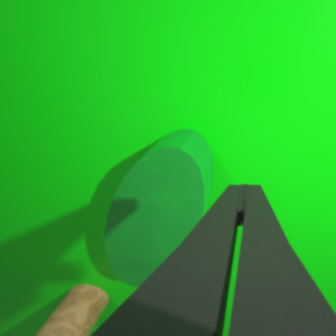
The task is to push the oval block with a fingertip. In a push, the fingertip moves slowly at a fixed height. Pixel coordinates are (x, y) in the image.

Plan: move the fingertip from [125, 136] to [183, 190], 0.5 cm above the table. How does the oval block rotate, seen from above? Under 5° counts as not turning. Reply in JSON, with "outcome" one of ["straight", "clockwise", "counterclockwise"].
{"outcome": "clockwise"}
